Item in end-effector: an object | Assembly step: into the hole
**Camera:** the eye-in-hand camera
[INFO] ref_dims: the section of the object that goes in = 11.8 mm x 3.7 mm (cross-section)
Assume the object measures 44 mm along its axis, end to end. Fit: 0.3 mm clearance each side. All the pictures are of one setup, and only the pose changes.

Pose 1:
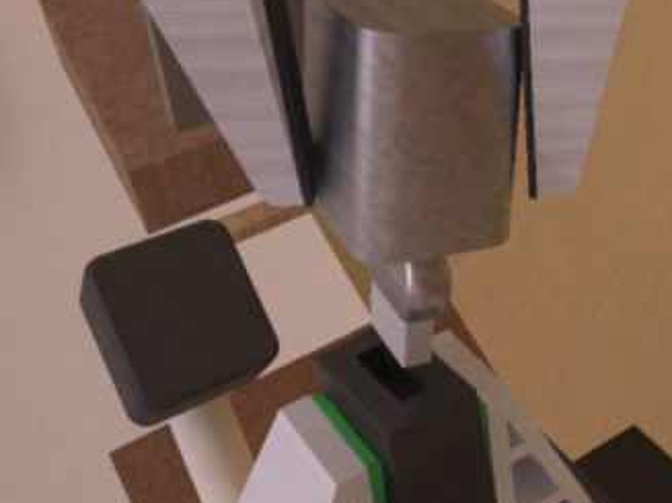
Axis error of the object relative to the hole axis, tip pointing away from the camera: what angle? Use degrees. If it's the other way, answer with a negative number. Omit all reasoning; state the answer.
-4

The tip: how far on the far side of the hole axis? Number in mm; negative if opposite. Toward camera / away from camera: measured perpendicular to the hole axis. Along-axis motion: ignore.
+0.8

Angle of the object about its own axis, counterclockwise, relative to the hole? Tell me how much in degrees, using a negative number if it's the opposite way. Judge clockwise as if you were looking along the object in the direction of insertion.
-8
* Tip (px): (400, 342)
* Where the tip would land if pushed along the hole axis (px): (404, 363)
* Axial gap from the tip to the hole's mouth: 3.5 mm

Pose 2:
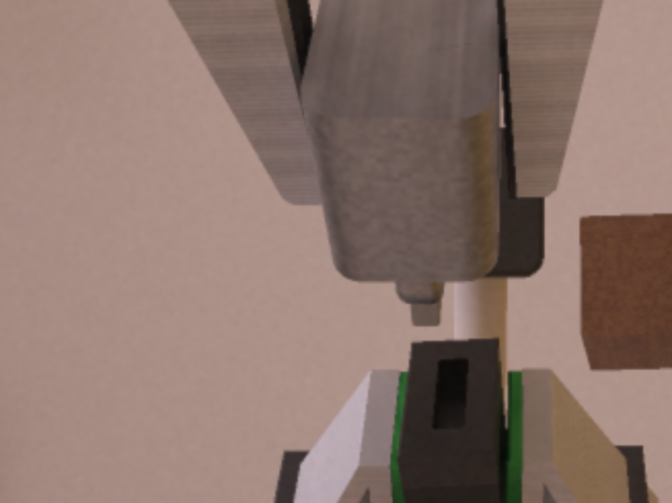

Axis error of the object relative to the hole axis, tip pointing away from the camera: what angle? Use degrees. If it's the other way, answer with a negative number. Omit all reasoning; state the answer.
+12

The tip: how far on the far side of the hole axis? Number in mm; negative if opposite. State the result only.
+8.5

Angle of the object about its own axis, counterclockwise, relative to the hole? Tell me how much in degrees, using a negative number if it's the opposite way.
0
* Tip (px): (428, 291)
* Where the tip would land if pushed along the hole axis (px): (436, 348)
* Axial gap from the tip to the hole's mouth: 10.8 mm

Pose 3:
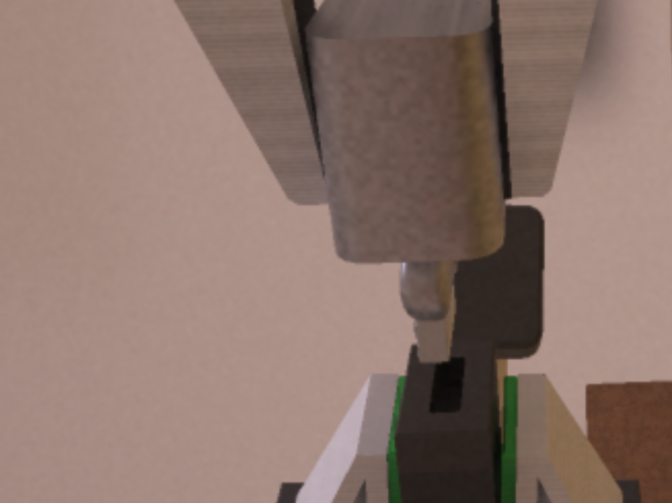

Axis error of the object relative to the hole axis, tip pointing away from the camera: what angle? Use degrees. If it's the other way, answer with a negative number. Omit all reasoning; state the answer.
0

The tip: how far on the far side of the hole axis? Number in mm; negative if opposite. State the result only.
-5.4

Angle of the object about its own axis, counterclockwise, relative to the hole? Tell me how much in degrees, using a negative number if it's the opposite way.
0
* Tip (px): (438, 335)
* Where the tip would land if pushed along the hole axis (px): (444, 409)
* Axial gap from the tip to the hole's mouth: 11.7 mm

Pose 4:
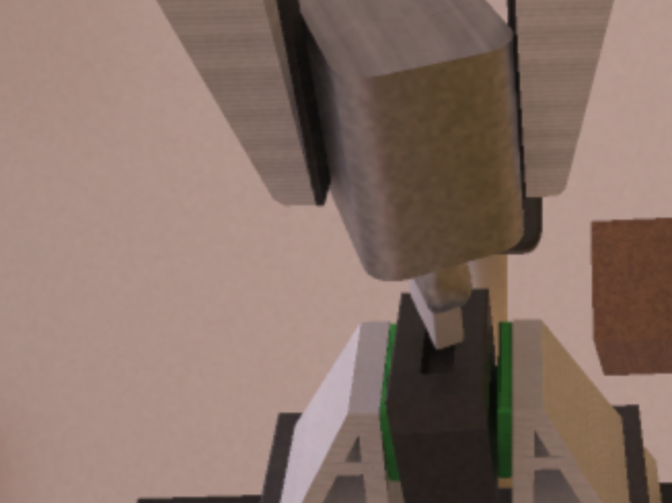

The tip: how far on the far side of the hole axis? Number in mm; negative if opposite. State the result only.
+0.1

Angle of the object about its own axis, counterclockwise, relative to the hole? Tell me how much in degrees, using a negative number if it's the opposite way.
+22
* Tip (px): (436, 317)
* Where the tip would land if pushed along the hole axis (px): (439, 339)
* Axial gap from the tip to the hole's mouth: 3.8 mm

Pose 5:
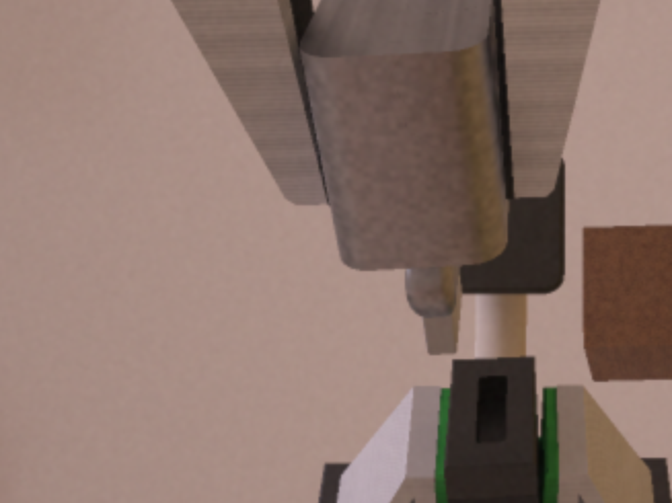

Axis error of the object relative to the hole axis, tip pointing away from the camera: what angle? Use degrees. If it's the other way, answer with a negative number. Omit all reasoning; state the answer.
-4

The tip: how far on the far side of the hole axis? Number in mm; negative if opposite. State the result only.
-1.5

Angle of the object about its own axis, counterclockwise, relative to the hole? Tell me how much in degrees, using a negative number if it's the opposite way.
0
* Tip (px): (445, 325)
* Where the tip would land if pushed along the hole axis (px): (456, 420)
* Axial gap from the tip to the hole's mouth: 18.1 mm

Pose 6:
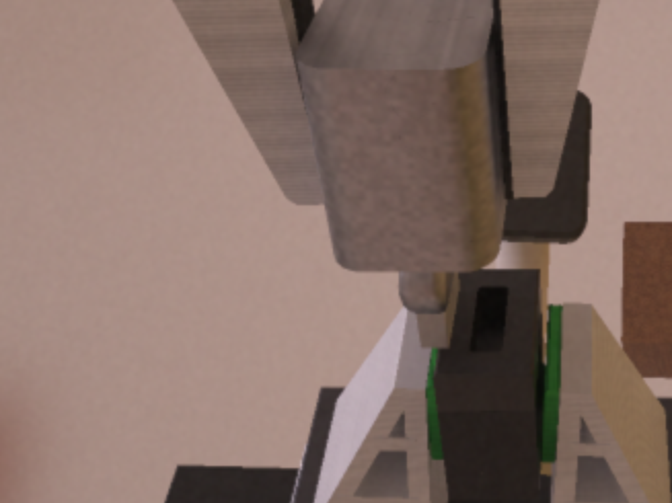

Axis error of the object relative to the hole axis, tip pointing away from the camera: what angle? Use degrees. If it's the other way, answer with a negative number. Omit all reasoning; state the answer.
0

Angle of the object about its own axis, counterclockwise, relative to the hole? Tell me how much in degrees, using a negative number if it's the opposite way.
-1
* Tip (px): (440, 317)
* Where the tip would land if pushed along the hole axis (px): (440, 318)
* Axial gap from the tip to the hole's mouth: 0.1 mm

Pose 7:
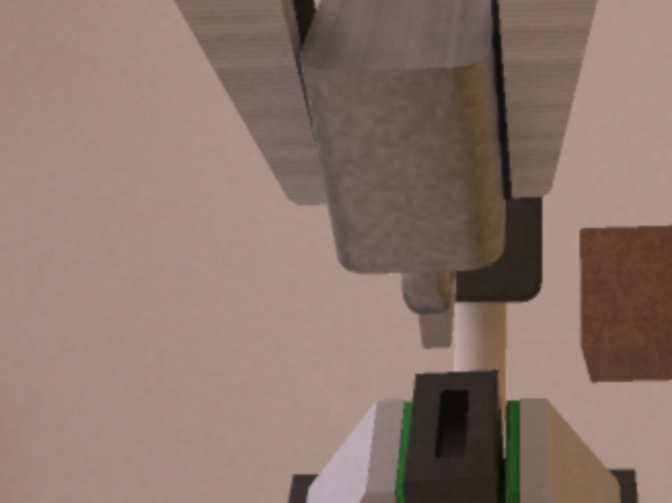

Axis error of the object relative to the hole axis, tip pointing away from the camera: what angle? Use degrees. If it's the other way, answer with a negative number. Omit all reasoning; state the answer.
0

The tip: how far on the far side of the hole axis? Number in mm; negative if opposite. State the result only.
0.0

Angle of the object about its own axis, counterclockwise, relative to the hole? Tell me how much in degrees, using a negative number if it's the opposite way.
0
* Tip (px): (440, 317)
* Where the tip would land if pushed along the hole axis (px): (452, 422)
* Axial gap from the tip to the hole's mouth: 20.1 mm

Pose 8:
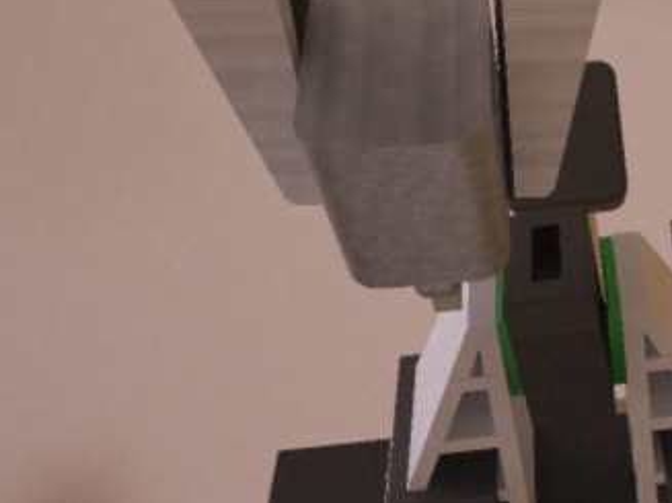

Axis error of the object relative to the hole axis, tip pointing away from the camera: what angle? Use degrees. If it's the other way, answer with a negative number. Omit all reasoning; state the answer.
+20

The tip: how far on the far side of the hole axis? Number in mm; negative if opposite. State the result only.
-2.1

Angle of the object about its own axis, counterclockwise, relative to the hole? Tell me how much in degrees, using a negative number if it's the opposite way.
0
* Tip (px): (448, 275)
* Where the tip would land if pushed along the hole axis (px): (452, 287)
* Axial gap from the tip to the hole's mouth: 2.2 mm
